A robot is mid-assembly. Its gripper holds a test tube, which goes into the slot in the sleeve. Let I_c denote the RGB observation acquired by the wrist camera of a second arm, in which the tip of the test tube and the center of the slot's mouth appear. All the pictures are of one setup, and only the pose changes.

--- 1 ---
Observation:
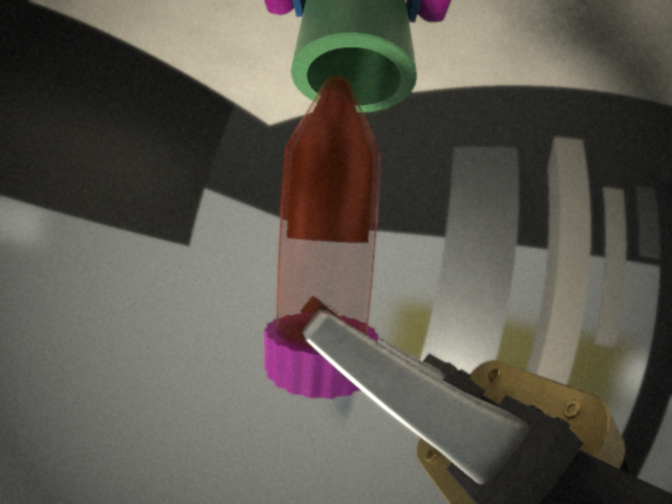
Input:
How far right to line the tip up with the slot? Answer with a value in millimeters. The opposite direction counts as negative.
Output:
3.3
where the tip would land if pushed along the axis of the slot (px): [338, 67]

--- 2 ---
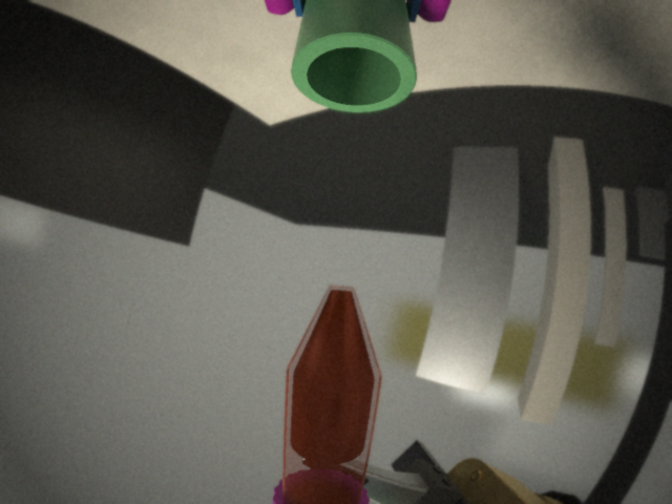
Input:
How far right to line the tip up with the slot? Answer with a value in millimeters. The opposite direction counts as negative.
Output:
0.0
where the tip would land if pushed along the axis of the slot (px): [353, 79]

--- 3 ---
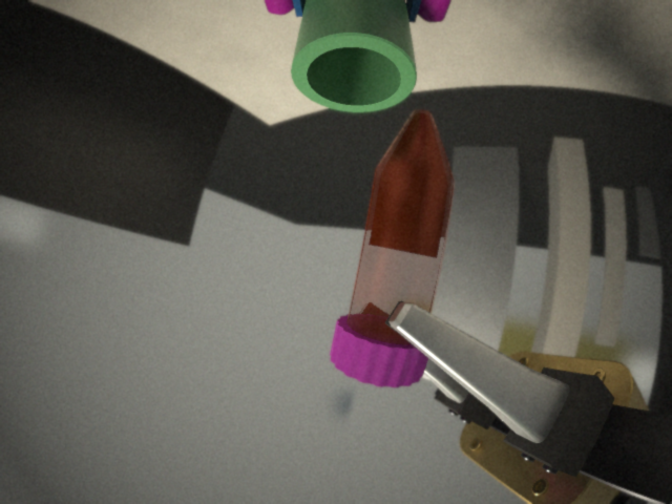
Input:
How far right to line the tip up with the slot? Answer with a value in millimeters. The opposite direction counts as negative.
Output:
-15.0
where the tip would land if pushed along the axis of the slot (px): [420, 99]

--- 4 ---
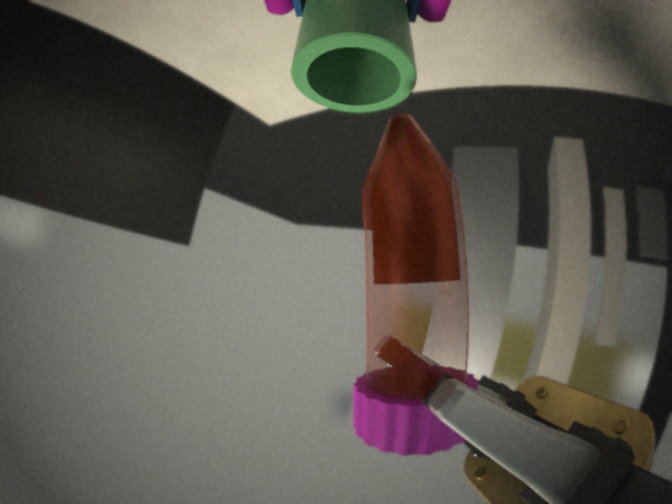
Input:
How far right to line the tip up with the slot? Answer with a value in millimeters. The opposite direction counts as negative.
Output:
-9.7
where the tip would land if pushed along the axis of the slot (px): [398, 81]

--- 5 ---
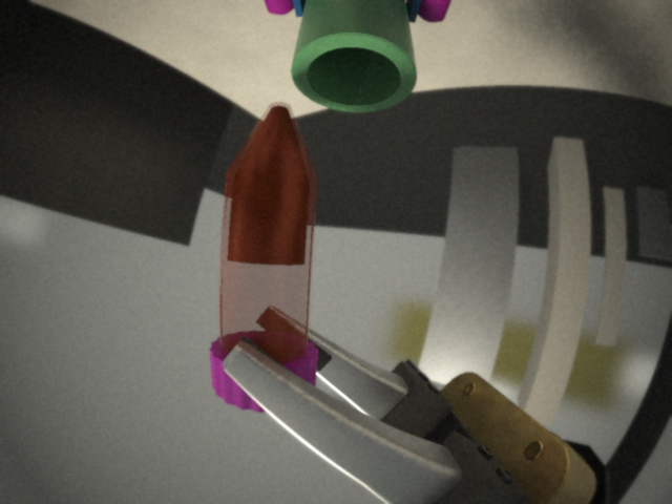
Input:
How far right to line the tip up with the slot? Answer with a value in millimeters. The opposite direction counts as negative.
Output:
14.7
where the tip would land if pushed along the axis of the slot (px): [285, 77]

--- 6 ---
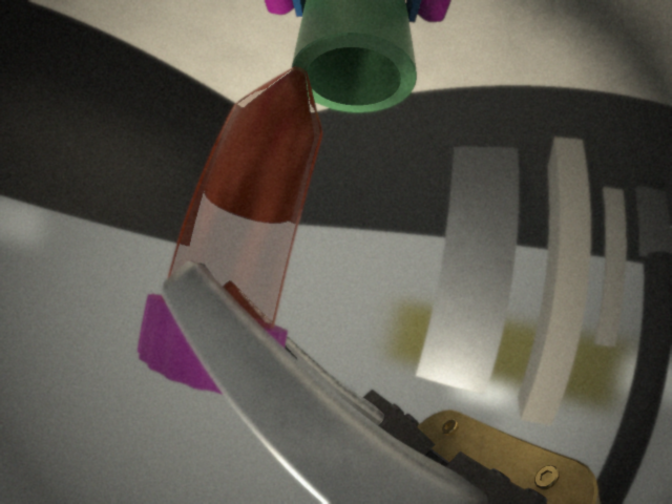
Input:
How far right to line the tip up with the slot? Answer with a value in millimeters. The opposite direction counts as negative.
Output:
12.0
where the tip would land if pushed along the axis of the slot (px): [298, 72]

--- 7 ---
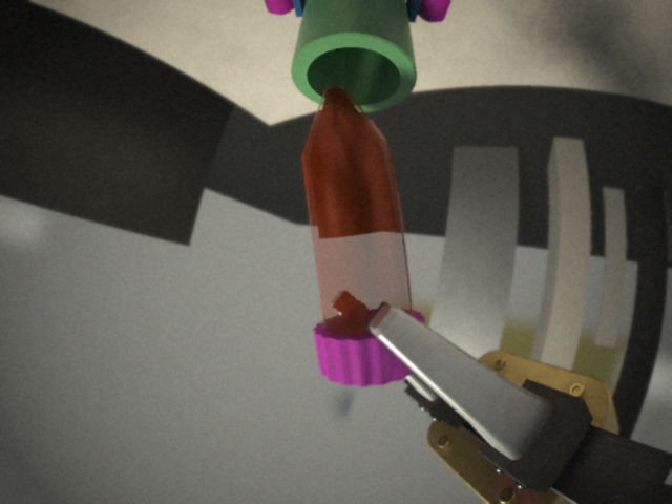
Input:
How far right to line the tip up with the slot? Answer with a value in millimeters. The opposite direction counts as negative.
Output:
4.0
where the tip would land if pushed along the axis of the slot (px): [335, 82]
